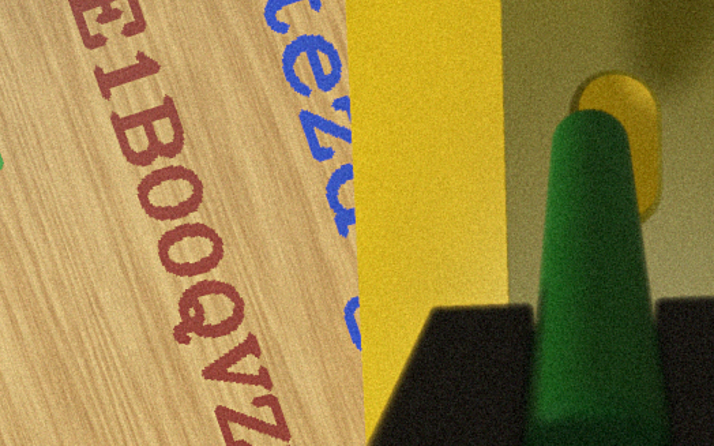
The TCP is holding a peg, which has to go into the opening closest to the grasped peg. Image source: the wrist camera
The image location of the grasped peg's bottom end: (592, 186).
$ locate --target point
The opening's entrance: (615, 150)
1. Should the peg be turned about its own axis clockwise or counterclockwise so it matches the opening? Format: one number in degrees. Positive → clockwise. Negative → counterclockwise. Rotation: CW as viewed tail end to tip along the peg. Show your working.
Across its tip, its midline runs from (559, 187) to (625, 184)
Matched to the opening, that would run from (559, 186) to (625, 185)
So it's rolled about 2° counterclockwise
Final answer: 2

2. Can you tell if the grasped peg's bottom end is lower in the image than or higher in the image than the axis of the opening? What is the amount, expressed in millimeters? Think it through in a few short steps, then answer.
Tip at (592, 186), opening at (615, 150)
Gap along the axis ≈ 33.4 mm
Pushed straight in, it lands at (630, 129)
Its miss has a component of 22.0 px up in the image
Scale that way ≈ 5.87 px/mm
Offset = 22.0 / 5.87 = 3.7 mm
Final answer: Higher, 3.7 mm

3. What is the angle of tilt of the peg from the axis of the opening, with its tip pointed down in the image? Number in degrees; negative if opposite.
-3

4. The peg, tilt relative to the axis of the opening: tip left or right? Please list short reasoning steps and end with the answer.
Tip at (592, 186)
50 mm back along its center line: (598, 374)
If it were straight, that would be at (490, 337)
The difference has a component of 105.8 px right
At about 10.67 px/mm, that's 105.8 / 10.67 = 9.9 mm
Its tail end leans asin(9.9 / 50) = 11° that way, so its tip points left
Final answer: Left

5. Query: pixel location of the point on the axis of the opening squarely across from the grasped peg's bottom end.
(574, 211)

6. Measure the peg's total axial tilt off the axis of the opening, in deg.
12°
